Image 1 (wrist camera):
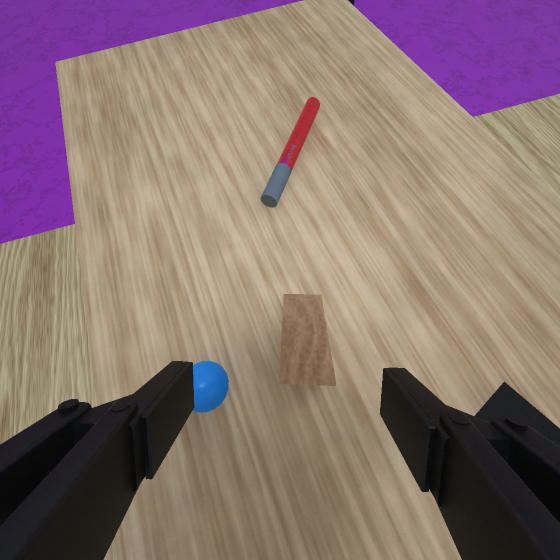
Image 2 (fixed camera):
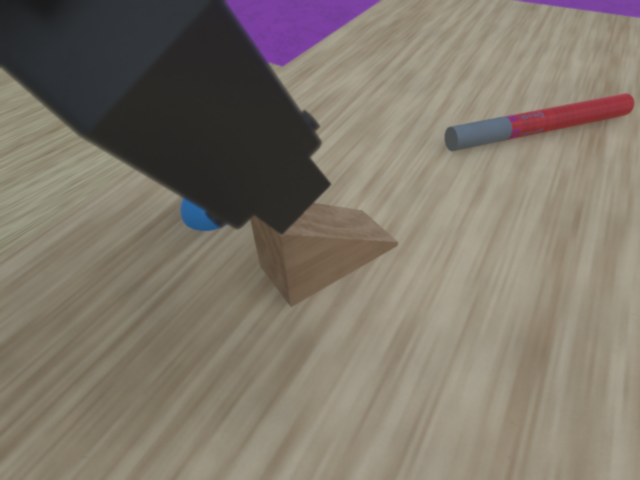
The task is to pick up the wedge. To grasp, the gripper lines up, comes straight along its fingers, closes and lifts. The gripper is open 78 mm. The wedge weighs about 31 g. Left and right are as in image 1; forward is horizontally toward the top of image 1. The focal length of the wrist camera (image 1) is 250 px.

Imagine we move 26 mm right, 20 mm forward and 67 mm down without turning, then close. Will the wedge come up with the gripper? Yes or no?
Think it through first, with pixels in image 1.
Open fingertips: [266, 353] and [380, 356]
Their height above the table: 12 mm
Way in: clear.
The fingers overlap it by 41 mm from their tips.
Width at the pads: 29 mm
Once gripped, the pads press on it head-on.
Weight: about 31 g
Center of mass: [303, 347]
The pads can hold that.
Answer: Yes
